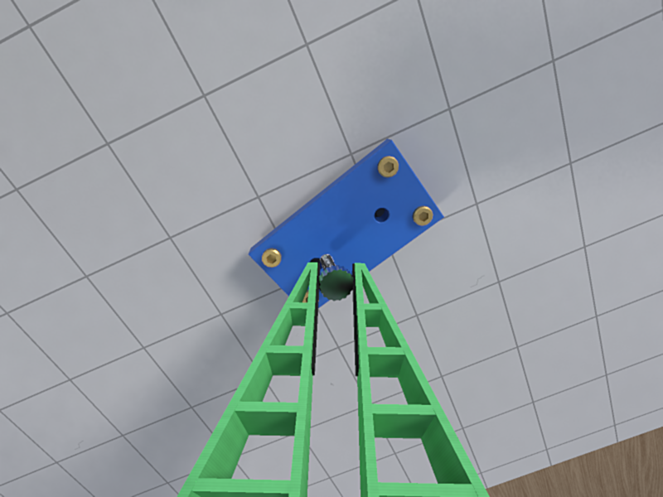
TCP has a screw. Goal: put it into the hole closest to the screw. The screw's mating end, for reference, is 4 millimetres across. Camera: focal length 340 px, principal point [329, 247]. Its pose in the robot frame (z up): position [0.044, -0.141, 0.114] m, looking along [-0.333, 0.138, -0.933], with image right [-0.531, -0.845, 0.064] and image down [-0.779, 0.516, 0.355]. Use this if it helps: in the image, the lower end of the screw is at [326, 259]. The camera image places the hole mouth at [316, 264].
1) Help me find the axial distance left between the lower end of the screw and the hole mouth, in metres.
0.004

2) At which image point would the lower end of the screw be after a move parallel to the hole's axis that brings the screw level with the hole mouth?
[325, 254]

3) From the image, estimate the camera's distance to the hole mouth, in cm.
11.3 cm

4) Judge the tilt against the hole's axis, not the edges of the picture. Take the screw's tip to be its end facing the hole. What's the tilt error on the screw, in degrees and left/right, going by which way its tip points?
6° left

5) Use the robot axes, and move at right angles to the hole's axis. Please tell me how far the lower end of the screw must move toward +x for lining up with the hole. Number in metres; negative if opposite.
-0.001

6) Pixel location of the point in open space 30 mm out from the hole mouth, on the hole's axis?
[319, 312]

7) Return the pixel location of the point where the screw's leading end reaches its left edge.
[319, 260]

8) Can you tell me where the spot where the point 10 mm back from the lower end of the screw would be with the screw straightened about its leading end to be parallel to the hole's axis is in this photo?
[327, 272]

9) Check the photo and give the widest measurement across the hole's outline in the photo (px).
14

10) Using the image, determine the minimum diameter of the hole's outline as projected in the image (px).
13

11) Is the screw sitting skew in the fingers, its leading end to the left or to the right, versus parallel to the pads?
Left

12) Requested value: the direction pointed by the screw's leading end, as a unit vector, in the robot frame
[0.07, 0.09, -0.99]

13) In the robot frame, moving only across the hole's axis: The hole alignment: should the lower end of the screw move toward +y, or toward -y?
+y

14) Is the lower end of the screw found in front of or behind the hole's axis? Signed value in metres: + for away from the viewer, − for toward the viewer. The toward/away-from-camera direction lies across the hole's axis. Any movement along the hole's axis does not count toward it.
-0.003

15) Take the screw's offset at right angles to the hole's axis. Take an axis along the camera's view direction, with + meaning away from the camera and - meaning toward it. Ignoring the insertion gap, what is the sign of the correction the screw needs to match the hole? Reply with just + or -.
+

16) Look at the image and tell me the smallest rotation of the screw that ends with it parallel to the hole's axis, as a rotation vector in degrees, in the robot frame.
[-5, 4, 0]

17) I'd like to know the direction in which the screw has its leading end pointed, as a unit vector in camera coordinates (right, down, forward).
[-0.17, -0.36, 0.92]

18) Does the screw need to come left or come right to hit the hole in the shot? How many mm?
Left, 3 mm

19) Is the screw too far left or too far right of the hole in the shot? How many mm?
Right, 3 mm

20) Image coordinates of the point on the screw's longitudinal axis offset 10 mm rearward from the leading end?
[331, 272]
